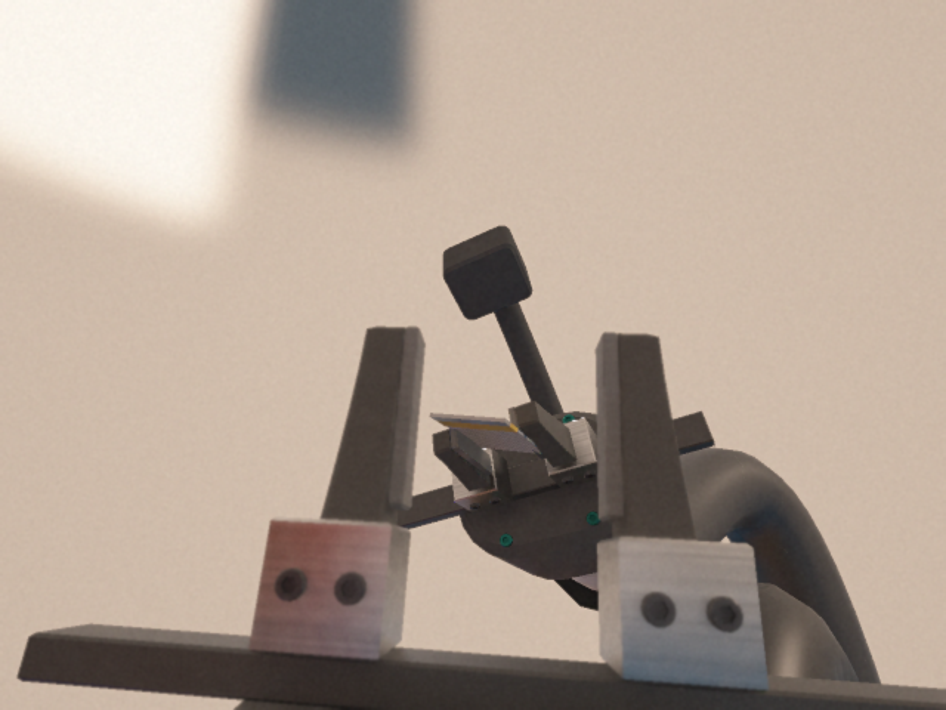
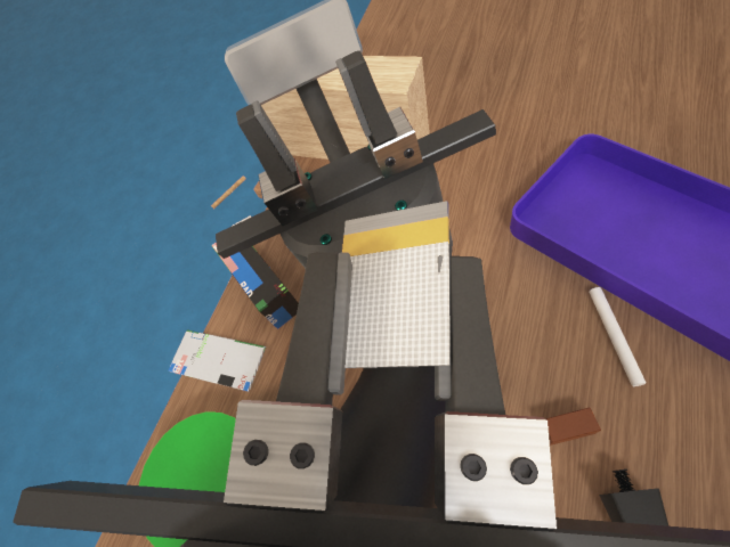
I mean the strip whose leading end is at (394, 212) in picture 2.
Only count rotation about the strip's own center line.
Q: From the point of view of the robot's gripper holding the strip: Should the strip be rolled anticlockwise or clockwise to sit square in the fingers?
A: clockwise
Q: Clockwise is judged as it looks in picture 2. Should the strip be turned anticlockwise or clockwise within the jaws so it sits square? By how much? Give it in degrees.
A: 22° clockwise
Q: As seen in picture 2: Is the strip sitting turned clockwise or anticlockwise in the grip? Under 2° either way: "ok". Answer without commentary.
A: anticlockwise
